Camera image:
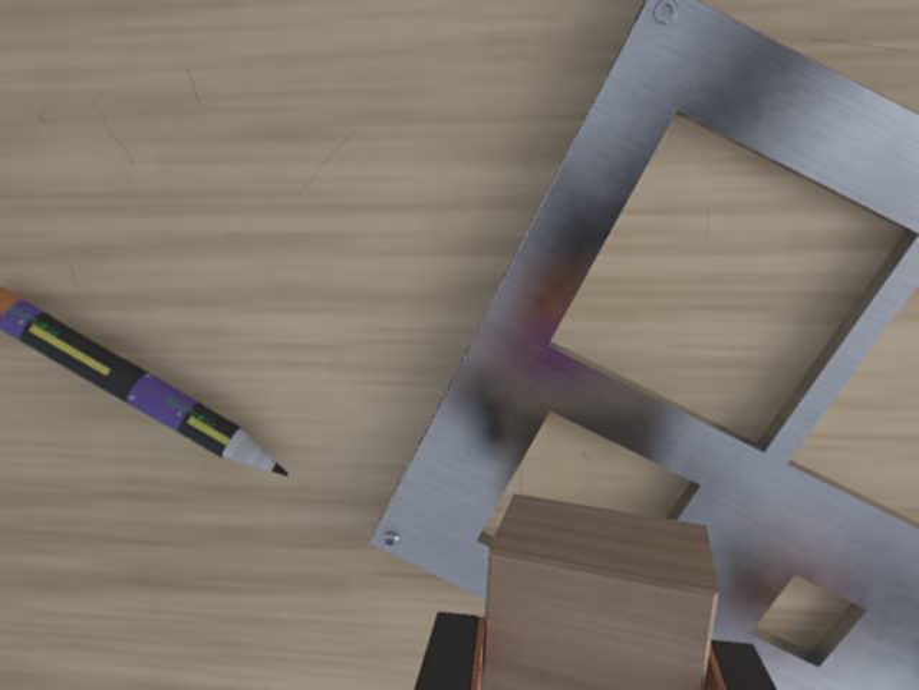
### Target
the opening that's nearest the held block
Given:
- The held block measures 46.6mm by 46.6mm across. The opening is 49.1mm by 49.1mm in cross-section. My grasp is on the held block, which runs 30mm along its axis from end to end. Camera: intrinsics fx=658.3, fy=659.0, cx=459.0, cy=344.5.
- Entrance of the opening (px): (584, 514)
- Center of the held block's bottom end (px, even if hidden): (598, 590)
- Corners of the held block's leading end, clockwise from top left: (517, 495), (701, 526), (678, 686), (506, 647)
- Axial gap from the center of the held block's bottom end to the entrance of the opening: 31.9 mm
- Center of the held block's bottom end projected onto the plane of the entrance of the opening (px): (588, 523)
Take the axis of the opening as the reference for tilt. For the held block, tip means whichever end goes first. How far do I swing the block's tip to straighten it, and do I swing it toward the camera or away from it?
6°, toward the camera
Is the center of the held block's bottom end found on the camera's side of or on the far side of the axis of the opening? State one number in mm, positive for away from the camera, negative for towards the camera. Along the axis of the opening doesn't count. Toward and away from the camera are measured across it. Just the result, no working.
+3.1
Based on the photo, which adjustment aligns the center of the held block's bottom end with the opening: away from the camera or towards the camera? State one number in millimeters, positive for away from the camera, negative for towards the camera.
-3.1
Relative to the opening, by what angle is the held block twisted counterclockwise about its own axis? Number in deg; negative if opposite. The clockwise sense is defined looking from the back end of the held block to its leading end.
+24
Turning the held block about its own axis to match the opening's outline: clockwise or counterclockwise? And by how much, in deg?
24° clockwise
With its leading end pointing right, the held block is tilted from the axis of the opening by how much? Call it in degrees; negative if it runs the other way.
+8
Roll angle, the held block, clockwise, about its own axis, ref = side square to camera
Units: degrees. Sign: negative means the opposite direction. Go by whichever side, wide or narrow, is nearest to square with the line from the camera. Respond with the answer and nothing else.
-1
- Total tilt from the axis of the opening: 10°
